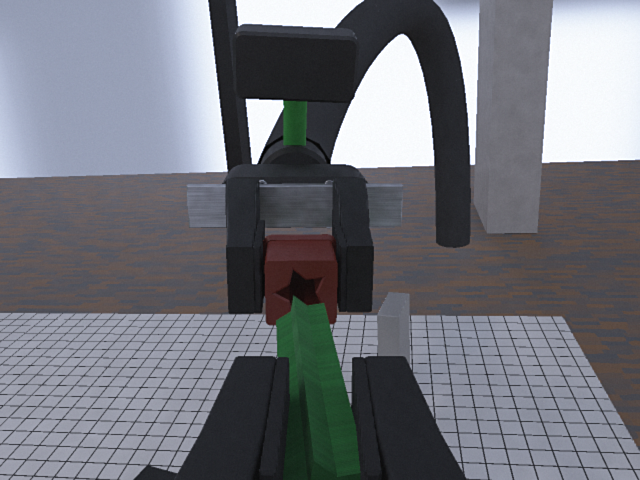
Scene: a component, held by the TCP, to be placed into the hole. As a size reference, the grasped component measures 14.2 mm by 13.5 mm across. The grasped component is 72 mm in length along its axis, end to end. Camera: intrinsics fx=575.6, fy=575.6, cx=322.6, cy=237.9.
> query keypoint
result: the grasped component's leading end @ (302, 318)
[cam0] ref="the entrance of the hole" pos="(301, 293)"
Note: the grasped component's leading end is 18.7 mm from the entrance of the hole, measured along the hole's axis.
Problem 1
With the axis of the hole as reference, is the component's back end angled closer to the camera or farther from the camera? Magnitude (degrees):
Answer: closer, 1 degree
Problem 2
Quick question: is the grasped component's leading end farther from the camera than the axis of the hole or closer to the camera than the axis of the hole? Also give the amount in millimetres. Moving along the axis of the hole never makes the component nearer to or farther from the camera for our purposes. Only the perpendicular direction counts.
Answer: farther, 0.3 mm
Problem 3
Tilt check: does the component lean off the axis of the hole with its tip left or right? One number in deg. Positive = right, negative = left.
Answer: -2
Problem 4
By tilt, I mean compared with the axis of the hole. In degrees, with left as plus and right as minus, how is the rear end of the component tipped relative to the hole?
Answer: -2°
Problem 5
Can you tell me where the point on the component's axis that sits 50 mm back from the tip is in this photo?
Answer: (318, 420)
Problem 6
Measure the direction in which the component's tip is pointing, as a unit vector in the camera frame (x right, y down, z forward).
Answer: [-0.09, -0.26, 0.96]
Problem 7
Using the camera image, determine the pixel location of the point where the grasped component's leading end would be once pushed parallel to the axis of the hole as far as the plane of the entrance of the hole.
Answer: (301, 294)
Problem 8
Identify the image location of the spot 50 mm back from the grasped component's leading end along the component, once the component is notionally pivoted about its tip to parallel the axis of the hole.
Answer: (309, 423)
